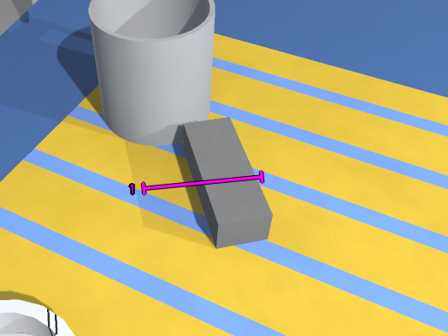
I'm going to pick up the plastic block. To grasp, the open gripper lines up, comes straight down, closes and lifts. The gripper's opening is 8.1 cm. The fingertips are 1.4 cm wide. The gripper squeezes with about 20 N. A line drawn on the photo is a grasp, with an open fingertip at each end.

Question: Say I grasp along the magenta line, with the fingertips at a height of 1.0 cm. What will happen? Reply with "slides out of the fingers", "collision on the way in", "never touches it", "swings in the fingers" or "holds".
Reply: holds
